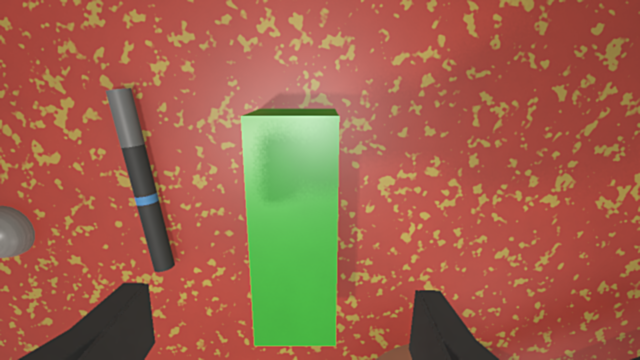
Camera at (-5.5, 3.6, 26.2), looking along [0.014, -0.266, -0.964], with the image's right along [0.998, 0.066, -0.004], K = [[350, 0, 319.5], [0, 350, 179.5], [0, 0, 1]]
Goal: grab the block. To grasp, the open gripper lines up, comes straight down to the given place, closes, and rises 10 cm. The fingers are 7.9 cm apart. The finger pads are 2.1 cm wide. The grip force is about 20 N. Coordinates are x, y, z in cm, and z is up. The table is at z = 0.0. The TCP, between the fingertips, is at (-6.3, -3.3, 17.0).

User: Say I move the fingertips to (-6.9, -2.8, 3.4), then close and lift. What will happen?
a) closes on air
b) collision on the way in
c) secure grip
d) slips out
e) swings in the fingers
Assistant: c

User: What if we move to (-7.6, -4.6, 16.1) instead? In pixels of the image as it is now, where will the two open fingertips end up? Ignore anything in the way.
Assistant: (127, 327) and (360, 333)

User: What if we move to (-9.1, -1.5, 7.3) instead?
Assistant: (180, 171) and (322, 175)
